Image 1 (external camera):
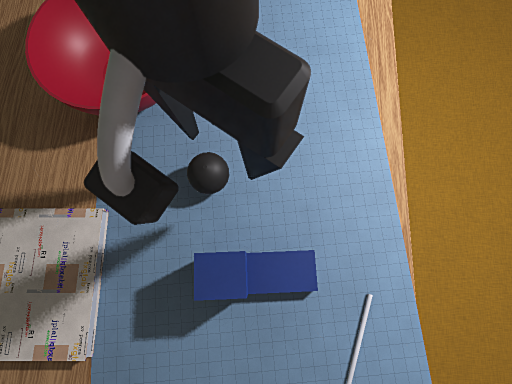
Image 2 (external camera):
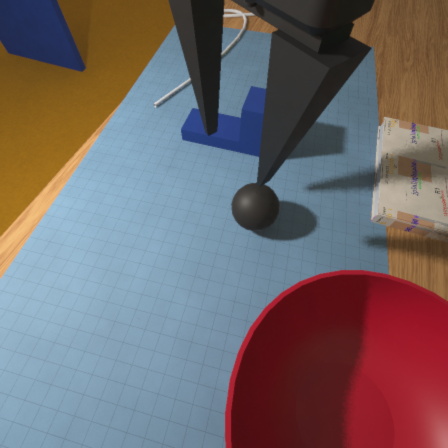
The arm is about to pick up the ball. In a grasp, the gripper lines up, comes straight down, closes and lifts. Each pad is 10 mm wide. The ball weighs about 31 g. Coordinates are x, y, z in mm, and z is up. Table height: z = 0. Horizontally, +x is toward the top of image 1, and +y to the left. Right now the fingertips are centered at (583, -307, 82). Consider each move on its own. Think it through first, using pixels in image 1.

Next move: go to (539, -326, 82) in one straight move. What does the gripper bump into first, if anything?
Path of the gripper's tip: (223, 155) to (243, 202)
Height above the table: 82 mm to 82 mm
Nothing is in the way.
Answer: Nothing

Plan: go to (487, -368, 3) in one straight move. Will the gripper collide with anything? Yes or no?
Path of the gripper's tip: (223, 155) to (285, 263)
Height above the table: 82 mm to 3 mm
After 117 mm, a finger hits the stepped plastic block at (303, 263).
Answer: Yes
